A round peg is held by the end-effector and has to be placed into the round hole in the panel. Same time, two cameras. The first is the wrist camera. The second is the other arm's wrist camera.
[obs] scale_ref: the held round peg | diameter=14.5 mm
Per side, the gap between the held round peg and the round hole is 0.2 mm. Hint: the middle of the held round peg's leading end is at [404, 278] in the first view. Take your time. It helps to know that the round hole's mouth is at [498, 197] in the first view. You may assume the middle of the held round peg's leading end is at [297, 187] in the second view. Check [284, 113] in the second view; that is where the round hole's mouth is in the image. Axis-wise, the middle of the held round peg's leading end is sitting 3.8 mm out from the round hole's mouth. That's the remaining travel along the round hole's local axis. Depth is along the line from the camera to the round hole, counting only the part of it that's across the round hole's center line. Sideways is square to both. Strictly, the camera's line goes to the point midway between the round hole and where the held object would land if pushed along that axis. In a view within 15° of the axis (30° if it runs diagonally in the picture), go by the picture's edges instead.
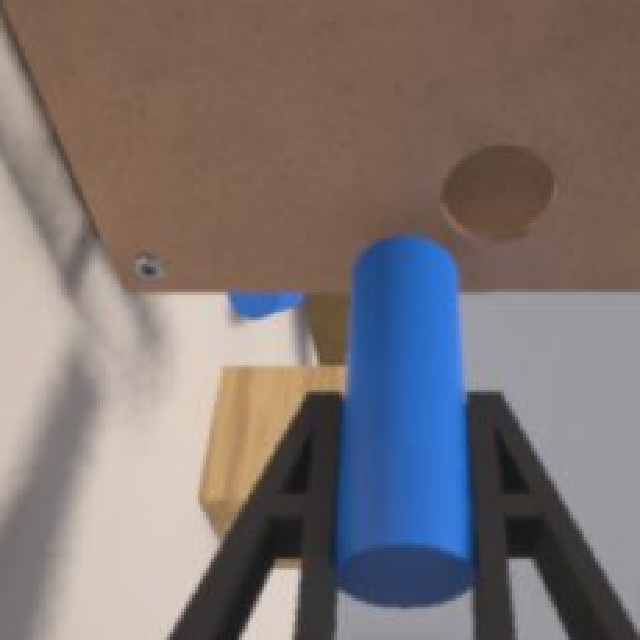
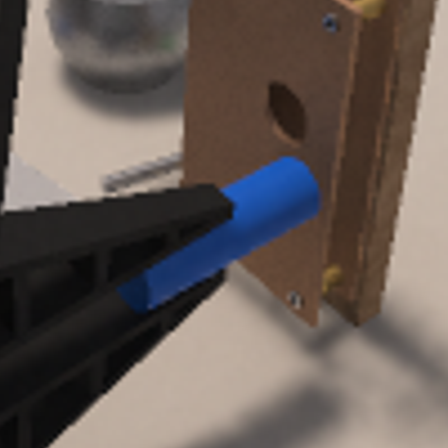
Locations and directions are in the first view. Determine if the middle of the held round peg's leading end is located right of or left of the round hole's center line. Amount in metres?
left, 0.013 m

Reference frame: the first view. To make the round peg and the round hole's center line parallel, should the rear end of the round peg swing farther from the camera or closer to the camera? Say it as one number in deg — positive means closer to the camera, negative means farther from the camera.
0.1

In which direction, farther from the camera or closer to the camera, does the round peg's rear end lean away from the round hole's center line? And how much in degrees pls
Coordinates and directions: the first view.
farther, 0.1 degrees

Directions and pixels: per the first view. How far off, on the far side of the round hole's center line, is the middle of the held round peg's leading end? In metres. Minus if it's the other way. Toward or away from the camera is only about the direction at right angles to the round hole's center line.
0.010

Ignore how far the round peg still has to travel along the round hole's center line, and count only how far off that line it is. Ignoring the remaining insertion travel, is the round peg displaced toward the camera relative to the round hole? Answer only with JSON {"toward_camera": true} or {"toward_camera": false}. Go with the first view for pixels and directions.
{"toward_camera": false}

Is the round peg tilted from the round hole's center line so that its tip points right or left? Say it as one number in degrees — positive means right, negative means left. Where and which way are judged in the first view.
-0.8
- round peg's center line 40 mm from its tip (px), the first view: [404, 532]
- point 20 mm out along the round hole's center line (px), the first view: [509, 303]
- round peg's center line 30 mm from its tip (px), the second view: [190, 245]
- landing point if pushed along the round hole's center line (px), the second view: [310, 180]
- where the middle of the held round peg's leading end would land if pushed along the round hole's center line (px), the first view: [404, 259]
